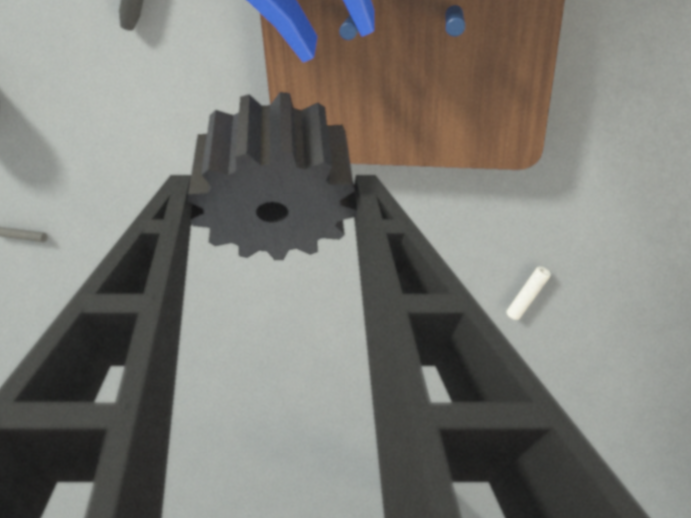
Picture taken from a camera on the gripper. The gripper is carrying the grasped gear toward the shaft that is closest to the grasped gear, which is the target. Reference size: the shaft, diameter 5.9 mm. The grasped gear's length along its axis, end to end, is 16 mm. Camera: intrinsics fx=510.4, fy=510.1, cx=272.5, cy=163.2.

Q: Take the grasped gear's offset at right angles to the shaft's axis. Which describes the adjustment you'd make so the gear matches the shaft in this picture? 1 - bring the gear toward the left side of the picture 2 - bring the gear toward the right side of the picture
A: 2
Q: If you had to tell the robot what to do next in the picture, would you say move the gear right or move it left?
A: I'd say move it right.
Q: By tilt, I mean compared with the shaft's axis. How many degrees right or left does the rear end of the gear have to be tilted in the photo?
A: 16° left.
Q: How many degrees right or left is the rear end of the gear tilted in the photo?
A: 16° right.
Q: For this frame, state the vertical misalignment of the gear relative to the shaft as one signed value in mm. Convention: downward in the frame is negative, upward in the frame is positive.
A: -5.8 mm
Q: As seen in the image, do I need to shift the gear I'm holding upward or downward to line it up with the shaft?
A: upward
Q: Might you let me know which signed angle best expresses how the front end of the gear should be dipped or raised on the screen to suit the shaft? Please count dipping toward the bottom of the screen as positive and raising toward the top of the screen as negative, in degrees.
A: +17°
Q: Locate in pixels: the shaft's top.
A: x=347, y=31
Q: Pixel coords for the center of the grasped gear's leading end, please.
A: x=272, y=152
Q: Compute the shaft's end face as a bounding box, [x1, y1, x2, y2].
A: [340, 24, 355, 39]
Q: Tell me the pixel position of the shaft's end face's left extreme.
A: x=340, y=31
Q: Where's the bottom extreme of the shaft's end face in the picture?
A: x=347, y=39
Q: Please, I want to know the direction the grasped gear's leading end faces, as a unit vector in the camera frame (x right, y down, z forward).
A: [0.00, -0.71, 0.70]
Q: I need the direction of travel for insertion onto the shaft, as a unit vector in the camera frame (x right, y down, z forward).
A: [0.28, -0.45, 0.85]
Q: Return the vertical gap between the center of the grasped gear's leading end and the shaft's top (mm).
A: 83.0 mm
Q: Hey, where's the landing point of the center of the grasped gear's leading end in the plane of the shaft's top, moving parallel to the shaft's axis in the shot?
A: x=340, y=48
